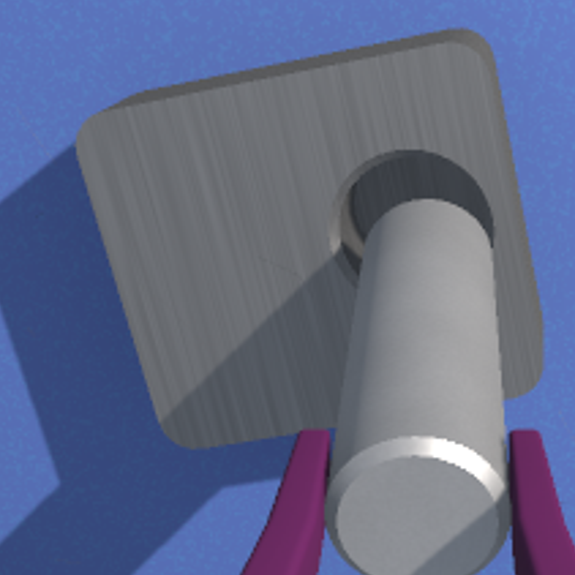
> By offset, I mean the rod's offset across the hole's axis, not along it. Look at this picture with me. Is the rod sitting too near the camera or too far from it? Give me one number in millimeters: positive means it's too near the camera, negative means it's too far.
-3.4 mm
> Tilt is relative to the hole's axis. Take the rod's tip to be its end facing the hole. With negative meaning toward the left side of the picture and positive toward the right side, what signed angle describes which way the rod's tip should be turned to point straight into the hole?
+6°
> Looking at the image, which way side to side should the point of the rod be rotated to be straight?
Right
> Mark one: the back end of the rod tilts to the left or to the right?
right
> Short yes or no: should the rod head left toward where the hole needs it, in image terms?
Yes
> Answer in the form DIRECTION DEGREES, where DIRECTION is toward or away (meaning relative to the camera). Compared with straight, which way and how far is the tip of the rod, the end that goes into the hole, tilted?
toward 6
